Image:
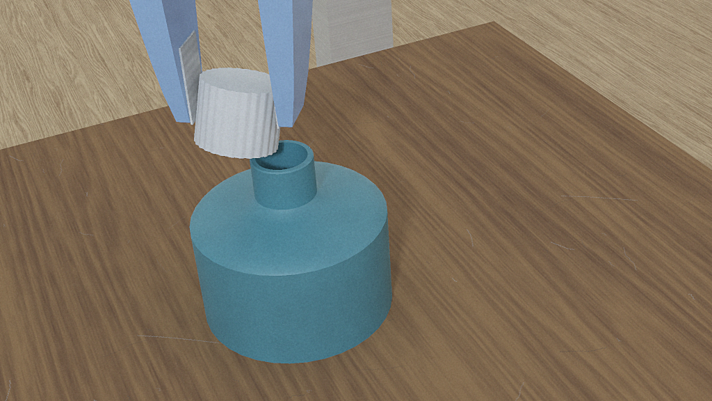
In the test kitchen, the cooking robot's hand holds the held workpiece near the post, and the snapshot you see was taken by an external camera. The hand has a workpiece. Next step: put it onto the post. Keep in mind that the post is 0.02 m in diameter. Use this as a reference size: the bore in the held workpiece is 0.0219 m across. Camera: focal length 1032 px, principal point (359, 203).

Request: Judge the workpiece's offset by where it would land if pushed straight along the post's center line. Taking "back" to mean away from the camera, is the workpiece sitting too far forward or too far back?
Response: too far back

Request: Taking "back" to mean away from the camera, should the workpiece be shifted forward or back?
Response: forward

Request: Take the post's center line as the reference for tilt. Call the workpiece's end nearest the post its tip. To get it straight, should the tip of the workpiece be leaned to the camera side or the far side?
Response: Lean it 10° to the far side.

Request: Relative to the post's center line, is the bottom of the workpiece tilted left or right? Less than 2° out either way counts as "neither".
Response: Left

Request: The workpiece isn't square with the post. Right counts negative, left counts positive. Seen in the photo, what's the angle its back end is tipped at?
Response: -13°

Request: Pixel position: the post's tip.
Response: (281, 155)

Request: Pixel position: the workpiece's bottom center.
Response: (236, 143)

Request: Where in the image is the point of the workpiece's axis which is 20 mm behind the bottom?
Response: (242, 81)

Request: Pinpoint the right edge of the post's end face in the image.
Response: (311, 151)

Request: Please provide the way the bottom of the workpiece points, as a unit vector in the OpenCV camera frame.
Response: [-0.14, 0.92, 0.38]

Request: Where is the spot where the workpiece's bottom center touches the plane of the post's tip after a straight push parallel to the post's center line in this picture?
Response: (237, 153)
